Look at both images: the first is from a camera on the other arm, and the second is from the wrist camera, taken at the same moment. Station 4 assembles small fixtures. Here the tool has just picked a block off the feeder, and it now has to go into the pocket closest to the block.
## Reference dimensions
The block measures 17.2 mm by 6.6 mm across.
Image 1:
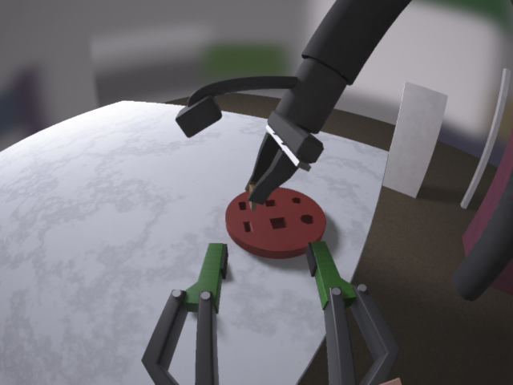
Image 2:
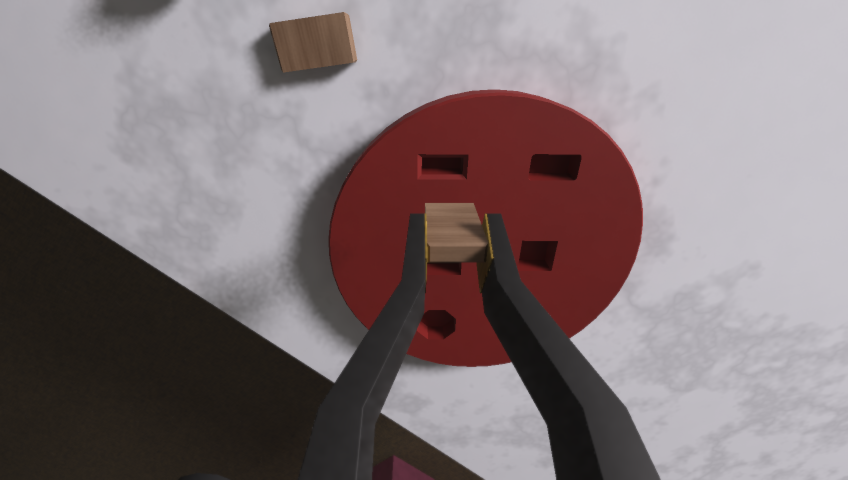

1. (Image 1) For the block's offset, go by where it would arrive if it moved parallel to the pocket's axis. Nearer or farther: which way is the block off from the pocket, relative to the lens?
Farther
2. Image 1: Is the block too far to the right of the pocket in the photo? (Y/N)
Y
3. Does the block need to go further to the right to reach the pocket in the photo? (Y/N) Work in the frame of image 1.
N
